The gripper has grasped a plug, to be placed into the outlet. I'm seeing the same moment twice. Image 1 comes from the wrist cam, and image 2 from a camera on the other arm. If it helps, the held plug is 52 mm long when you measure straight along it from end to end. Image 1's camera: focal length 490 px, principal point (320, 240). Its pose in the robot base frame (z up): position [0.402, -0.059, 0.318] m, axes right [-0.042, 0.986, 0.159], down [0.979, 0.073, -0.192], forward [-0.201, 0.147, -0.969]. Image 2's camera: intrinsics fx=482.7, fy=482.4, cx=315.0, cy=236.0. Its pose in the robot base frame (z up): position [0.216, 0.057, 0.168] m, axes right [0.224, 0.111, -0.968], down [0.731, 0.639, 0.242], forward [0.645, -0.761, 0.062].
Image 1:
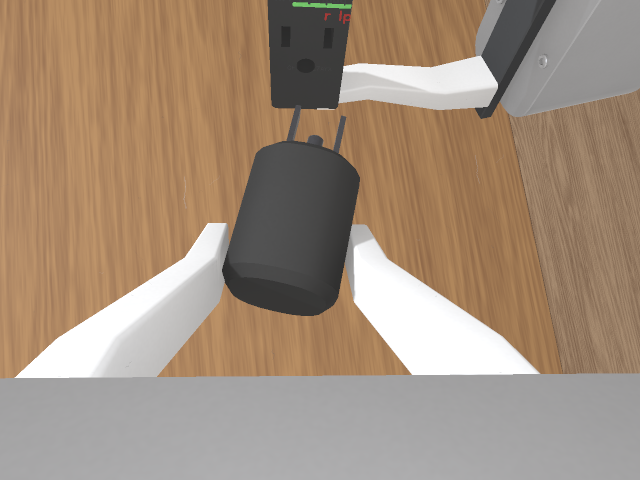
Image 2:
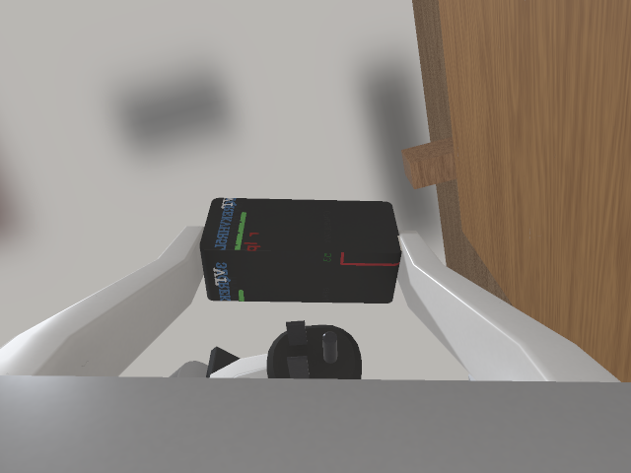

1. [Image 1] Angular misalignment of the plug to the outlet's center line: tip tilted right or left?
Right
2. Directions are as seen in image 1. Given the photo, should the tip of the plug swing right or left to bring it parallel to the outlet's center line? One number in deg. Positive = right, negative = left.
-12
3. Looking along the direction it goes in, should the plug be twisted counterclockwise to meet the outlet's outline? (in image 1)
Yes.
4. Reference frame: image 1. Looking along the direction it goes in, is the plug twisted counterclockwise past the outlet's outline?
No.
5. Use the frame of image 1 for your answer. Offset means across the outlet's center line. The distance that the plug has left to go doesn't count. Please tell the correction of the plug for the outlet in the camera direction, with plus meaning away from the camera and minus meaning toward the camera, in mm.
-4.0 mm
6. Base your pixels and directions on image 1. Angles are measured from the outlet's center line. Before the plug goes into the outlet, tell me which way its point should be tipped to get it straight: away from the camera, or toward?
Away
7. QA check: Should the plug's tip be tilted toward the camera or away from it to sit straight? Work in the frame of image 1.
The tip should be tilted 3° away from the camera.
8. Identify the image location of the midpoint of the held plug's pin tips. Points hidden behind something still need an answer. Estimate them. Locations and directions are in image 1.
(318, 127)
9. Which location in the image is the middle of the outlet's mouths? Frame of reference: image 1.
(306, 51)
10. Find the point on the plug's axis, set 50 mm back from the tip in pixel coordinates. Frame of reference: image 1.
(279, 290)
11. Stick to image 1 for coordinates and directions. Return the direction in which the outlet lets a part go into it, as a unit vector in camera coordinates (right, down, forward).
[-0.02, -0.90, 0.44]
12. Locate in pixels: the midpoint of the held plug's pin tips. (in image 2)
(311, 338)
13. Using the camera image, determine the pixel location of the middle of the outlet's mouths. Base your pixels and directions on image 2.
(301, 272)
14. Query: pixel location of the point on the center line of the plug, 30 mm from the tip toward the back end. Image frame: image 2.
(315, 376)
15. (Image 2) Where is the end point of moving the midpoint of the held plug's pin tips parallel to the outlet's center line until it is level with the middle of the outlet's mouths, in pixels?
(314, 280)
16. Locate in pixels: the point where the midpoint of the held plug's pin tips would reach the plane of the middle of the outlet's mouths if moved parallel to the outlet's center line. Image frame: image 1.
(316, 61)
